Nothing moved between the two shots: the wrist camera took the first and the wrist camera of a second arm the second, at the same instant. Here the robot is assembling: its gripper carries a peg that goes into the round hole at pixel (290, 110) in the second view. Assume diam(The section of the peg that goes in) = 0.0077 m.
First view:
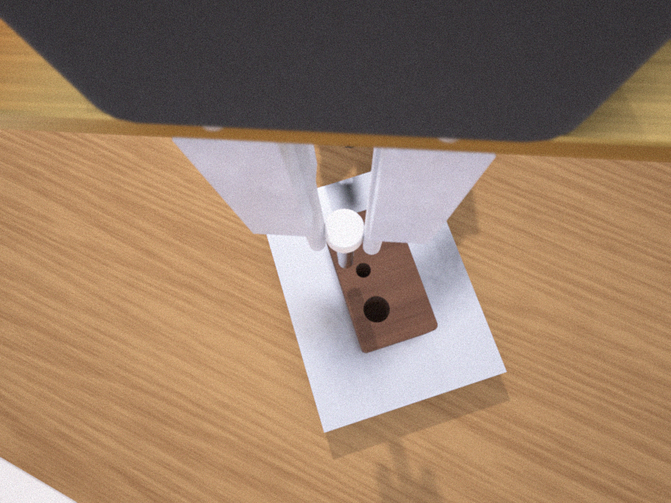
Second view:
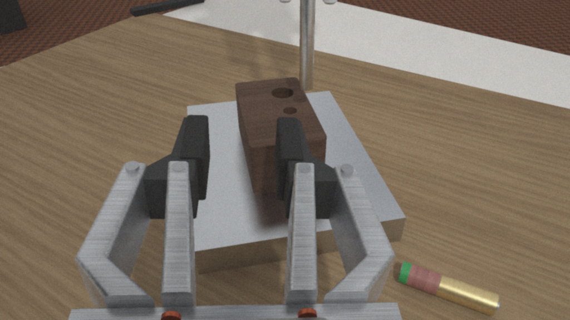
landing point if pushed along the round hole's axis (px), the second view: (305, 112)
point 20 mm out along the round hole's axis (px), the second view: (289, 79)
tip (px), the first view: (345, 261)
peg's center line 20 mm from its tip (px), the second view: (306, 53)
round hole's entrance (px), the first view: (363, 270)
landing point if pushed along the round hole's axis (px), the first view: (346, 267)
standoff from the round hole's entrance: 16.0 mm
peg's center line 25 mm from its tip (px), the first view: (345, 250)
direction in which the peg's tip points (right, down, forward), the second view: [0.01, 0.82, 0.58]
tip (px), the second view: (306, 87)
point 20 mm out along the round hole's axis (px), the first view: (364, 262)

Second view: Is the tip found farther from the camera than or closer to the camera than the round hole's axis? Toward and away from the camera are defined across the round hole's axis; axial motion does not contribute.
closer

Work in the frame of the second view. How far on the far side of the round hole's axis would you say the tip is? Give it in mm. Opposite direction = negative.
-2.2

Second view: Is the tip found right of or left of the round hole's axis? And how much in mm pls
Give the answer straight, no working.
9.0 mm right

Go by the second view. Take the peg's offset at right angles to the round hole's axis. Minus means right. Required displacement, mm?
9.0 mm
